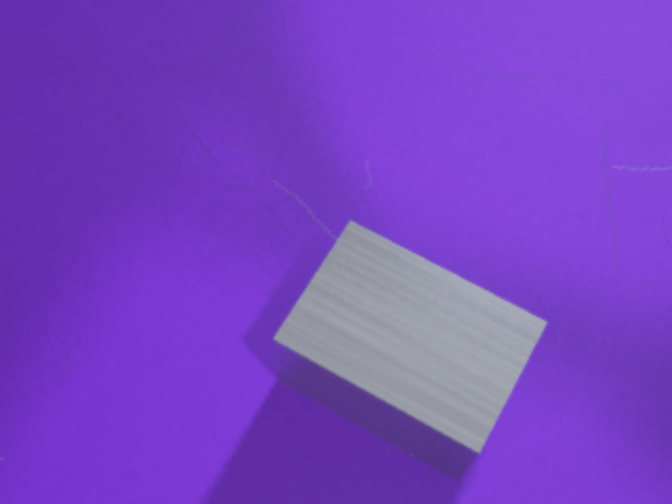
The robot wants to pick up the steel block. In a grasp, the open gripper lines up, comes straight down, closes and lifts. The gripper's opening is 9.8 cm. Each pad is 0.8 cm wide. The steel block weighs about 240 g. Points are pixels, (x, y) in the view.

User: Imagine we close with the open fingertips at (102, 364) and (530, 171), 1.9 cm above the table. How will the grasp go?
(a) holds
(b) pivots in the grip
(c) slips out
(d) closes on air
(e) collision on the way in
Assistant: c
